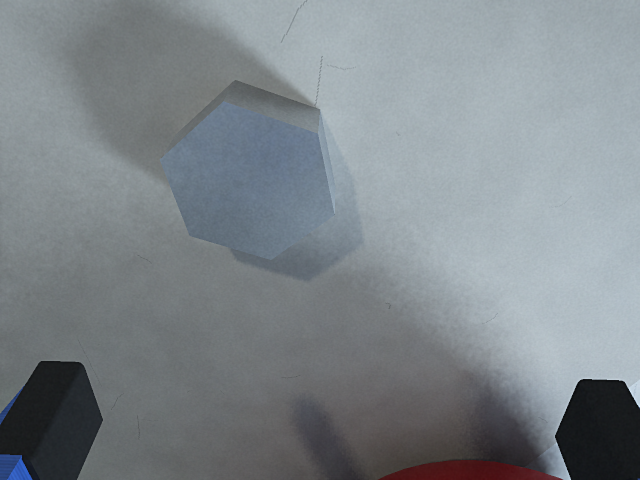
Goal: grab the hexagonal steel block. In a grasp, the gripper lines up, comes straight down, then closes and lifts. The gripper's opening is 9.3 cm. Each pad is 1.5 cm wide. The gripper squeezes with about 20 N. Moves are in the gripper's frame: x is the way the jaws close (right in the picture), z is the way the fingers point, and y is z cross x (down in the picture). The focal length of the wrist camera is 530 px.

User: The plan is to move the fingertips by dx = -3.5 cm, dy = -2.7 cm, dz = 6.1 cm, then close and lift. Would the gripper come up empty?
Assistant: No

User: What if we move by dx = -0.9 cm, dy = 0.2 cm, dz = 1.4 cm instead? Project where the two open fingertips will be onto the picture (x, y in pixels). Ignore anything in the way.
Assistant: [81, 345] and [499, 359]

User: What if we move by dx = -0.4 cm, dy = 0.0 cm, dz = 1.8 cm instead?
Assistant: [106, 328] and [516, 341]

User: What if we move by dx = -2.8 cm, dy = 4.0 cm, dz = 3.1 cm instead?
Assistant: [73, 392] and [392, 404]

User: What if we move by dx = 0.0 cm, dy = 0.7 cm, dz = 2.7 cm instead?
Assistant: [143, 324] and [518, 336]
